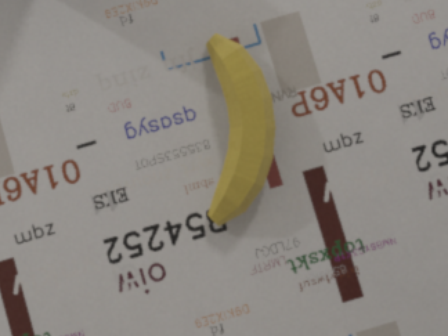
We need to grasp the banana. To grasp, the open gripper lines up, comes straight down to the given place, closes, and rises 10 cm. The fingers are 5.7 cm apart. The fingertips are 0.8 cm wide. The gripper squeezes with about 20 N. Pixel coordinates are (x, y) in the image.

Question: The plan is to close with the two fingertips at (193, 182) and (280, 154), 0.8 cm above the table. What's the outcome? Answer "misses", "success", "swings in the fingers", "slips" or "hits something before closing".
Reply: success
